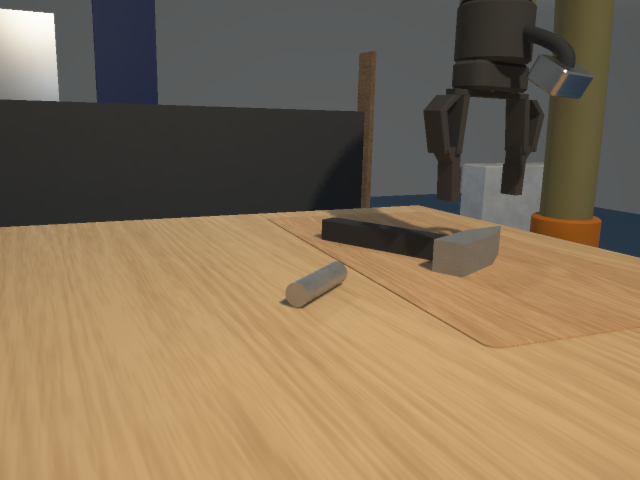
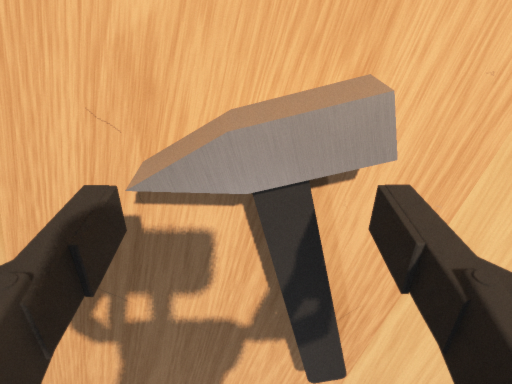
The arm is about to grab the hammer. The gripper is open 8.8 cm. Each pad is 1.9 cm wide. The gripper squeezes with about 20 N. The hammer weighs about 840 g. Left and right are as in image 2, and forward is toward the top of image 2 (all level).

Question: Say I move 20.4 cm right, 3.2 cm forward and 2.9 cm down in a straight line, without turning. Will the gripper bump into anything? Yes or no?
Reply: No
